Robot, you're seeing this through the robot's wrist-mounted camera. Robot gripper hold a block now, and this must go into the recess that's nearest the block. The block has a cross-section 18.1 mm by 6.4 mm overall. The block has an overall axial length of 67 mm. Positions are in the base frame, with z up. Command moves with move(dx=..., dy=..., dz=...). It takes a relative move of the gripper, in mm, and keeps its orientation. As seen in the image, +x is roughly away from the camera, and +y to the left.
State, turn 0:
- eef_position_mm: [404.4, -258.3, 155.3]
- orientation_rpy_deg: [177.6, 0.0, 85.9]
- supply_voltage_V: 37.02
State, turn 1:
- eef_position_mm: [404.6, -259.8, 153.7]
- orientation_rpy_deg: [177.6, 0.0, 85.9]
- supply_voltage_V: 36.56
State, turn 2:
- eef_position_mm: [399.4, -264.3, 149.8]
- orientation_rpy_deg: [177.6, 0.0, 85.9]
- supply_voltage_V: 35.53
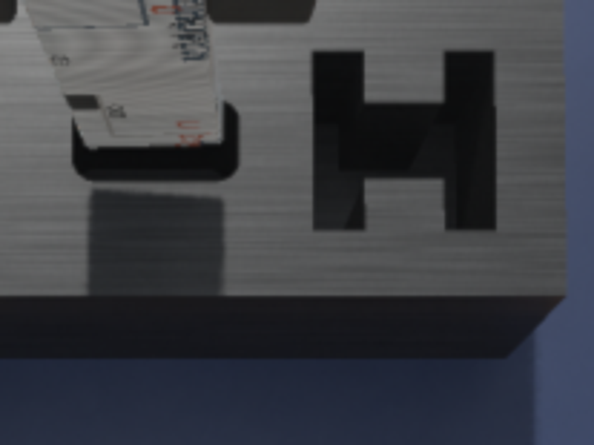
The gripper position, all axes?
[399.4, -264.3, 149.8]
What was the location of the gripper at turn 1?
[404.6, -259.8, 153.7]
